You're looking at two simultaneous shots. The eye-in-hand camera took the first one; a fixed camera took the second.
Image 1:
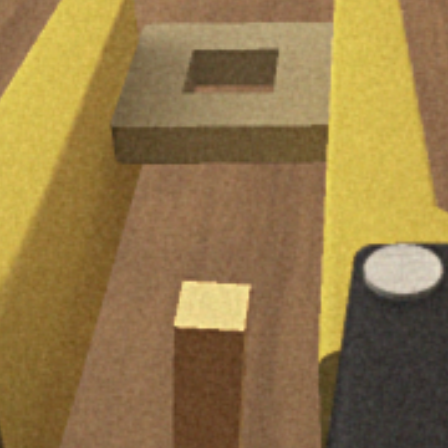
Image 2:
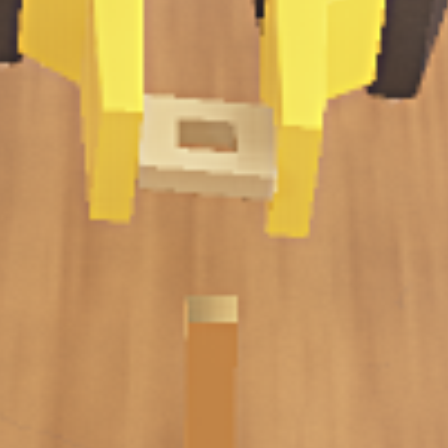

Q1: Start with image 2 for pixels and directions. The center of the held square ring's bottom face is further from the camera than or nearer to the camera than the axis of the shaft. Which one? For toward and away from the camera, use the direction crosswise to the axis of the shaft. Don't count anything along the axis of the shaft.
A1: further
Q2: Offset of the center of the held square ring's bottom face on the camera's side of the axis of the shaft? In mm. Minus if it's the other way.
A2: -0.6
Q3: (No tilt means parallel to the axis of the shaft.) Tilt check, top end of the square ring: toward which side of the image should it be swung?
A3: Left
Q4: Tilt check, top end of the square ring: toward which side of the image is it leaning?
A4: Right
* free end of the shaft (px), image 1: (212, 305)
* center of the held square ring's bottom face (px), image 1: (234, 107)
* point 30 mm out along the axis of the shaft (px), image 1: (220, 52)
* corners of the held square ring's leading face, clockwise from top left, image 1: (148, 59), (338, 57), (334, 164), (114, 166)
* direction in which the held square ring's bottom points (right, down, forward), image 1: [0.01, 0.88, 0.48]
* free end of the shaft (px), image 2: (212, 308)
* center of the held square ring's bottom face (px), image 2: (203, 159)
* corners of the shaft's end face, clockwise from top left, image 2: (186, 294), (236, 295), (237, 322), (187, 322)
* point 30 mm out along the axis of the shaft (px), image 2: (215, 128)
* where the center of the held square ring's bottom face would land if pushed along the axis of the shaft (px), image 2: (201, 306)
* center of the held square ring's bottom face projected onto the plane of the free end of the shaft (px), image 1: (227, 310)
